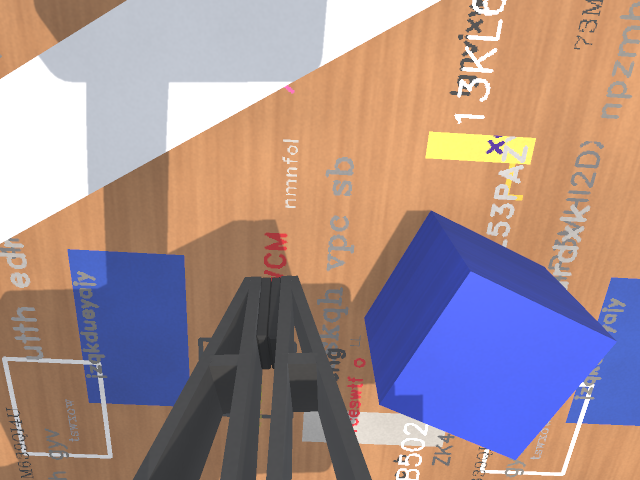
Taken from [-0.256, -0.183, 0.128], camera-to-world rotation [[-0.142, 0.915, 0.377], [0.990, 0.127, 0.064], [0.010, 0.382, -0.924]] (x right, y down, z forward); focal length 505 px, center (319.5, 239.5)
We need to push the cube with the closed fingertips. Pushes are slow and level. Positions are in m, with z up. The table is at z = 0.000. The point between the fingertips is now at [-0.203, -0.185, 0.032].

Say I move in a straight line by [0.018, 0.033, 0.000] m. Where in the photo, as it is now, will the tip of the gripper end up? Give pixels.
[408, 378]

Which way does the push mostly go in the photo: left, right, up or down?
right

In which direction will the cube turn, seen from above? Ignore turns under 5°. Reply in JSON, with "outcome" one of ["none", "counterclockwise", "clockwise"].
{"outcome": "counterclockwise"}

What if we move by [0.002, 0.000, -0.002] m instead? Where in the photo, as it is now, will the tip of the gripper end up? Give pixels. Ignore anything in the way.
[273, 297]

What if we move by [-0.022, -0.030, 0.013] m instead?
[103, 195]

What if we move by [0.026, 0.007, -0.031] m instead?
[297, 322]
